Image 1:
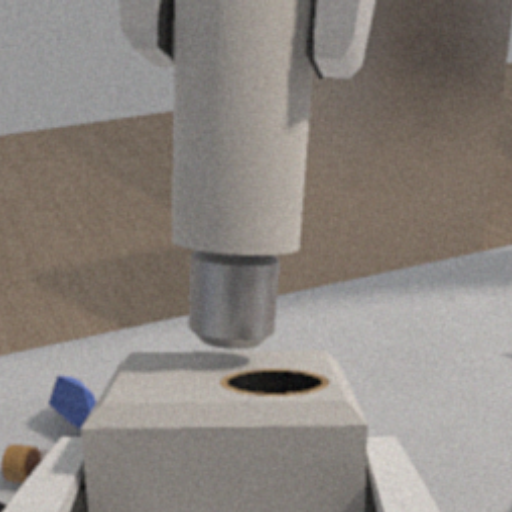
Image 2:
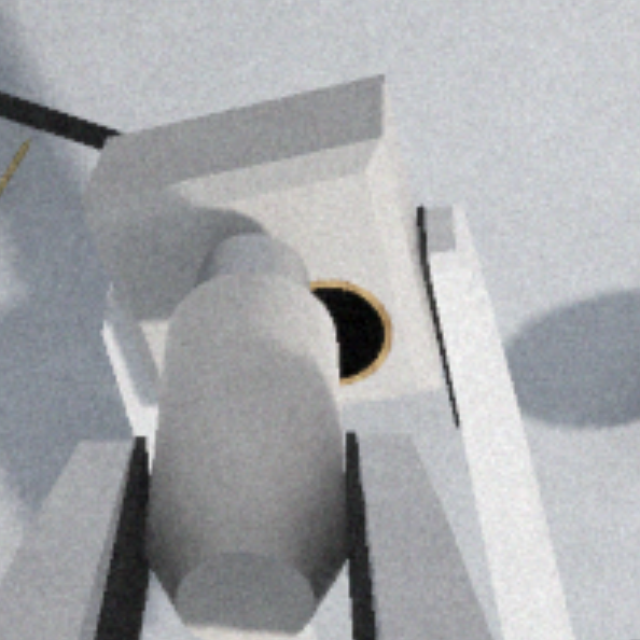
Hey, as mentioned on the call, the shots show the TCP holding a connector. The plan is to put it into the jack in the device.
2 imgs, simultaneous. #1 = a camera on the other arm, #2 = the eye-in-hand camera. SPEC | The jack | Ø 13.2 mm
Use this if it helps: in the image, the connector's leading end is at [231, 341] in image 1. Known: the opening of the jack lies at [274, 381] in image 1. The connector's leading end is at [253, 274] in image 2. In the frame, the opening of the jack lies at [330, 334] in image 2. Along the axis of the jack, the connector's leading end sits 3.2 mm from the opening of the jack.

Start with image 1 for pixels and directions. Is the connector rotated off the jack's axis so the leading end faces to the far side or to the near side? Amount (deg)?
Far side, 3°
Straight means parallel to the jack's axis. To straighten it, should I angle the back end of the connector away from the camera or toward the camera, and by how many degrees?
Away from the camera, 3 degrees
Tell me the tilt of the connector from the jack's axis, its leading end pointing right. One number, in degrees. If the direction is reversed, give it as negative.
-4
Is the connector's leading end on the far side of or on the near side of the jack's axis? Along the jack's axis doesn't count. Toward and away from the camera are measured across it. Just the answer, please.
Far side
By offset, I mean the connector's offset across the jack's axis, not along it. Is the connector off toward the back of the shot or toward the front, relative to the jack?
Toward the back
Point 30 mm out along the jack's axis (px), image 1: [275, 144]
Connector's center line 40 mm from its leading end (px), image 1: [245, 34]
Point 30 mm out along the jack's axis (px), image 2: [317, 492]
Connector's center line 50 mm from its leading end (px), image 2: [245, 587]
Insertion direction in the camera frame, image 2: [0.06, -0.64, 0.77]
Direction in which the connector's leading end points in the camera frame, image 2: [-0.01, -0.66, 0.75]
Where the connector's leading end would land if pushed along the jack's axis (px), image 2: [255, 260]
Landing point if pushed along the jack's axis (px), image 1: [231, 362]
